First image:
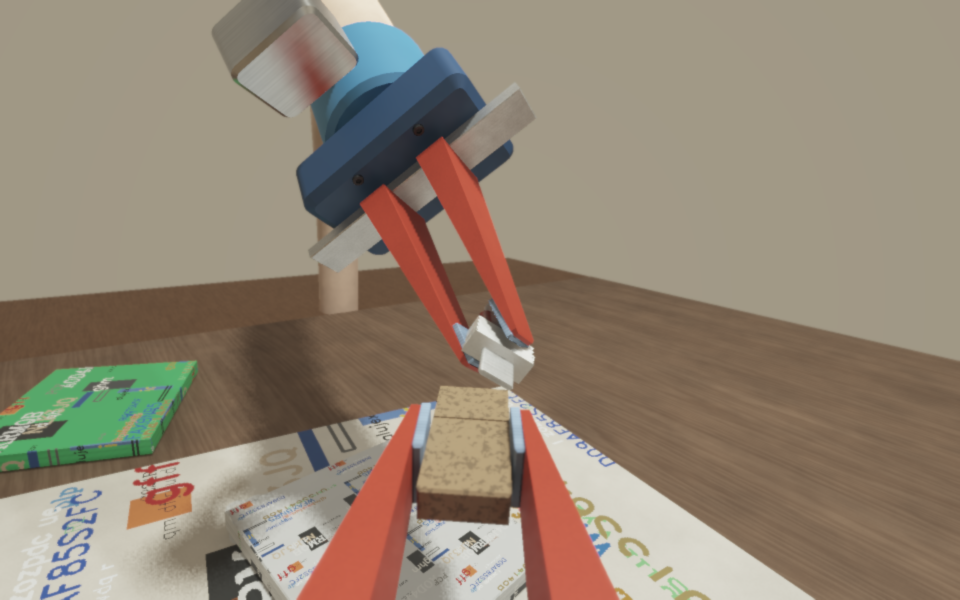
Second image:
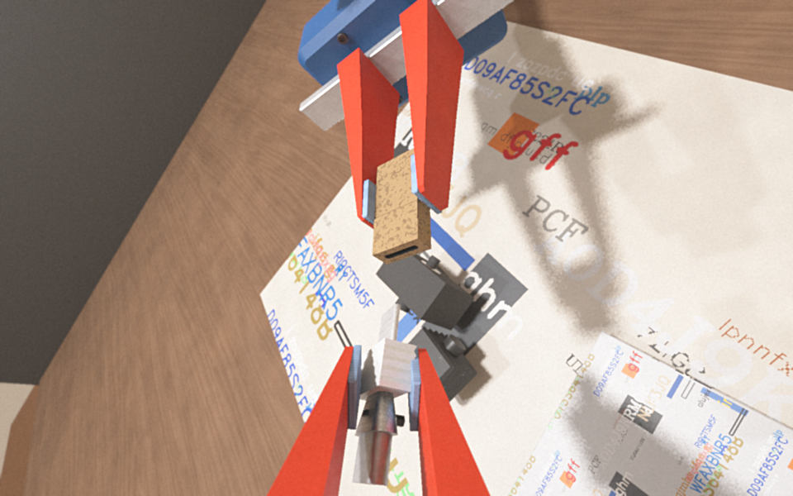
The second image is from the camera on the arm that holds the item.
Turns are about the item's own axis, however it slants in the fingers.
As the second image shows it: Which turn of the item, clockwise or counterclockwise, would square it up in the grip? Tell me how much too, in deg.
counterclockwise, 21 deg
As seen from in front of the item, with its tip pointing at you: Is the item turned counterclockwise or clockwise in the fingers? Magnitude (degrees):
counterclockwise, 21 deg
